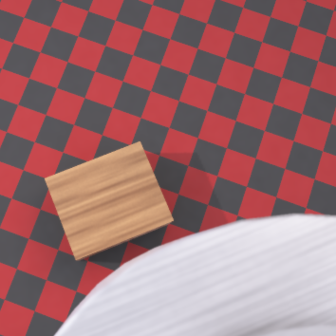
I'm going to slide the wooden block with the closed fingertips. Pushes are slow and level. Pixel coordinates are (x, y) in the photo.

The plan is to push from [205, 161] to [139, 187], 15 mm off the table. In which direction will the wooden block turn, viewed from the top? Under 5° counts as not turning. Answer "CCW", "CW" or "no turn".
no turn

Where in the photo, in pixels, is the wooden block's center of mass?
[108, 202]

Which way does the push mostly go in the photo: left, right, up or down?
left
